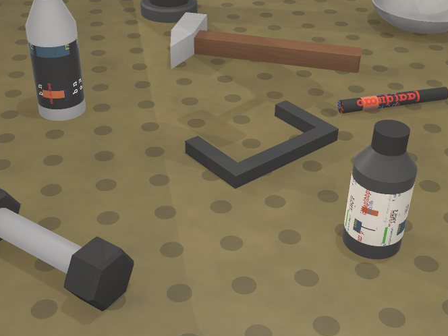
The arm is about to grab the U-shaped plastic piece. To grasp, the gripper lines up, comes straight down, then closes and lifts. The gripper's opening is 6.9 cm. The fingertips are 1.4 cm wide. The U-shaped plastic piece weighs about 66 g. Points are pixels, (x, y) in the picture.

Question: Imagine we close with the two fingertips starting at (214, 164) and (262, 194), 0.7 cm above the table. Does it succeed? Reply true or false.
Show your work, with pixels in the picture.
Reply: Way in: a finger hits the U-shaped plastic piece at (217, 153).
Answer: false
